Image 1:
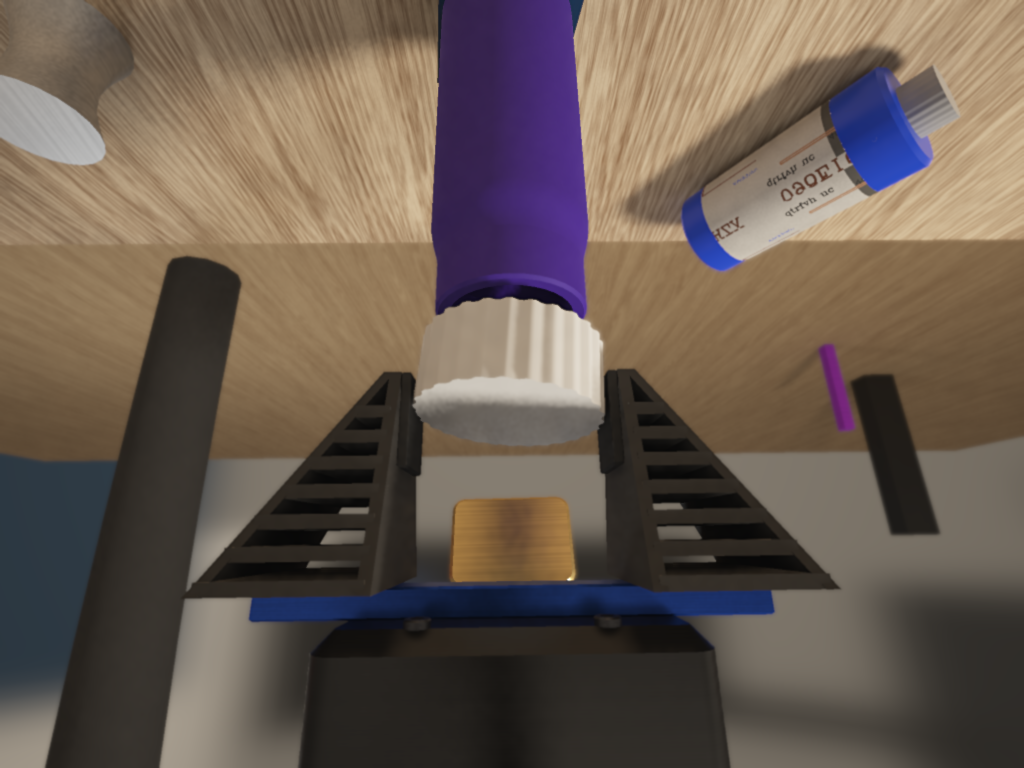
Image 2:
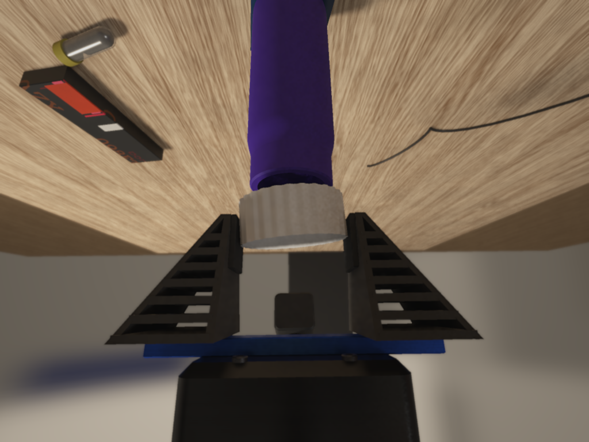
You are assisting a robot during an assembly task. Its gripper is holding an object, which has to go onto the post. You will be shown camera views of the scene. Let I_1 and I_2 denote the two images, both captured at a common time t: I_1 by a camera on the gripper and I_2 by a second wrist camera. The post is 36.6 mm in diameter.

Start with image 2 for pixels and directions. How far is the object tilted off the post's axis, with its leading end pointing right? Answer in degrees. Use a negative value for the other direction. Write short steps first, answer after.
Leading end at (290, 200)
10 mm back along its center line: (292, 223)
If it were straight, that would be at (291, 223)
The difference has a component of 1.8 px right
At about 2.42 px/mm, that's 1.8 / 2.42 = 0.7 mm
Its rear end leans asin(0.7 / 10) = 4° that way, so its leading end points left
=> -4
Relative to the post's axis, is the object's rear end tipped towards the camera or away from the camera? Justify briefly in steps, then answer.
If it were straight, the object would be seen about 69° from end-on
It's seen about 74° from end-on
Its rear end leans 74 - 69 = 5° away from the camera, so its leading end points towards the camera
=> away
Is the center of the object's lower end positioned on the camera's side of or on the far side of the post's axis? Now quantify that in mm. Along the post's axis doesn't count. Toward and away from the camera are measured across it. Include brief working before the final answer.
Image 2: leading end at (290, 200), post at (291, 188)
Image 1: leading end at (512, 349), post at (511, 317)
Let g be the gap along the axis, d the offset away from image 2's camera, and s the offset to the right in image 2
s ≈ -0.4 mm
In image 2 it looks 5.2 mm out along the axis: 0.91 g + 0.41 d = 5.2
In image 1 it looks 7.8 mm out along the axis: 0.89 g - 0.46 d - 0.01 s = 7.8
Solving: g = 7.1 mm, d = -3.1 mm
=> 3.1 mm to the camera's side
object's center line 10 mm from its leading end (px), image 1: (510, 386)
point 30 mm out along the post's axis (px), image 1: (512, 439)
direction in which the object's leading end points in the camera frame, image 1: [0.06, -0.91, 0.42]
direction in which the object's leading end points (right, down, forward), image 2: [-0.09, -0.98, 0.20]
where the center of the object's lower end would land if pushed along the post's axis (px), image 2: (290, 185)
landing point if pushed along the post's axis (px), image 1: (512, 323)
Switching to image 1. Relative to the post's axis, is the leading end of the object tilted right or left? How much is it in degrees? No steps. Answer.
4° right
